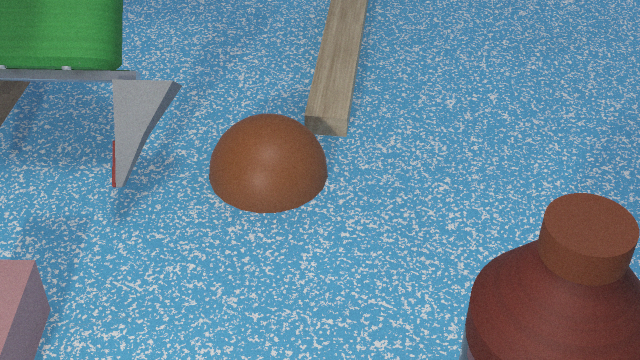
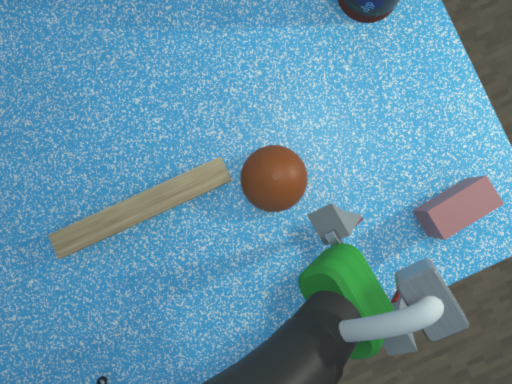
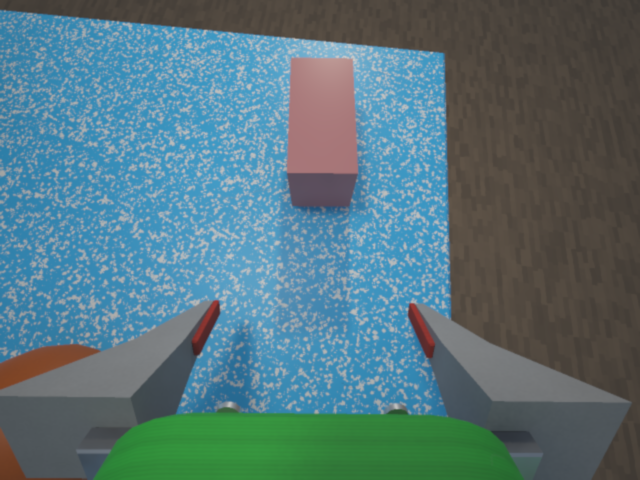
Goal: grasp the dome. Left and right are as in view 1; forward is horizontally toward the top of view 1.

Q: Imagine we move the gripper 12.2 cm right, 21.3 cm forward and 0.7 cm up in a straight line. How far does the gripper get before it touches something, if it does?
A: All the way
